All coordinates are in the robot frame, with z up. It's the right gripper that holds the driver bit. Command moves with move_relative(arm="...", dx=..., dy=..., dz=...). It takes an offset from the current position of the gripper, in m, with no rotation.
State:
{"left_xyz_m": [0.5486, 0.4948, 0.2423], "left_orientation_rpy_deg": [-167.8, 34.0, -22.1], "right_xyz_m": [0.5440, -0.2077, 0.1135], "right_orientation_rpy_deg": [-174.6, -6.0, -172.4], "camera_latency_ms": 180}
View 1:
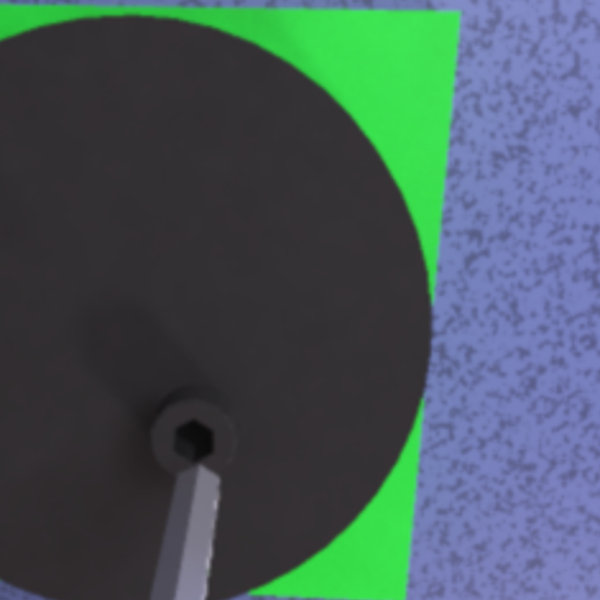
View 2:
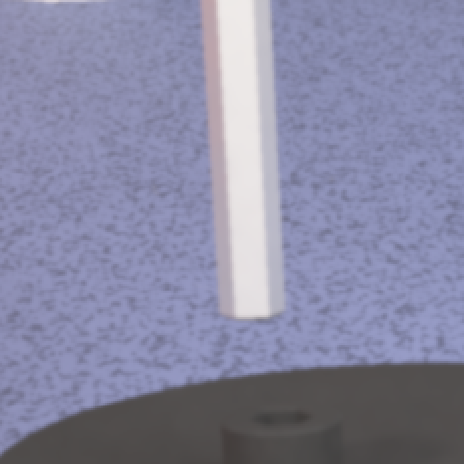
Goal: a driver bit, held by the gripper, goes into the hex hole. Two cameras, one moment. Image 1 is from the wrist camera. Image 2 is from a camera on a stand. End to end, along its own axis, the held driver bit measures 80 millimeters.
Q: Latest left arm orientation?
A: [-167.8, 34.0, -22.1]
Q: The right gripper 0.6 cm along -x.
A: move_relative(arm="right", dx=-0.0060, dy=0.0000, dz=0.0000)
